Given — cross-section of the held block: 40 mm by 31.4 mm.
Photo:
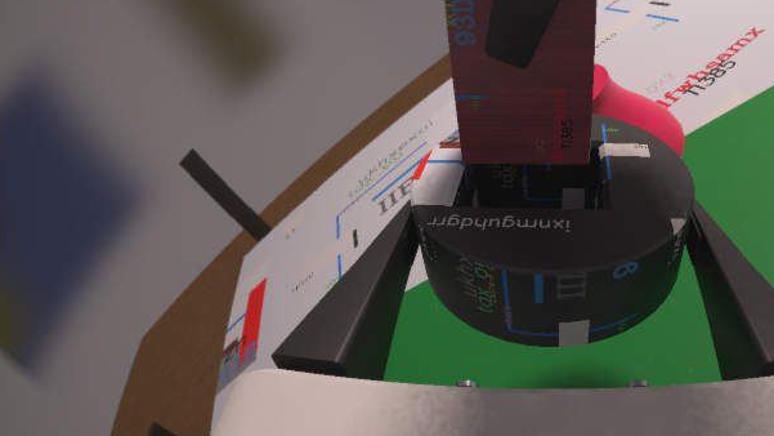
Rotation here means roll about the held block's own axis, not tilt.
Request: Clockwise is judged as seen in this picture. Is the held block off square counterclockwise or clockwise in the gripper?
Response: counterclockwise

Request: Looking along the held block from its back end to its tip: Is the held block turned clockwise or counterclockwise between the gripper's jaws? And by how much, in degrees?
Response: counterclockwise, 10°
